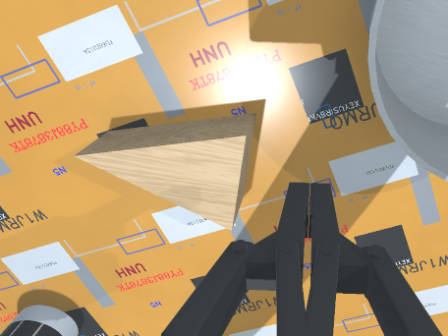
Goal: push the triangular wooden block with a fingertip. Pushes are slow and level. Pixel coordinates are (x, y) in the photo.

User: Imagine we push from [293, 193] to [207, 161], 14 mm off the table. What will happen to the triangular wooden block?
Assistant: It slides along with almost no turn.
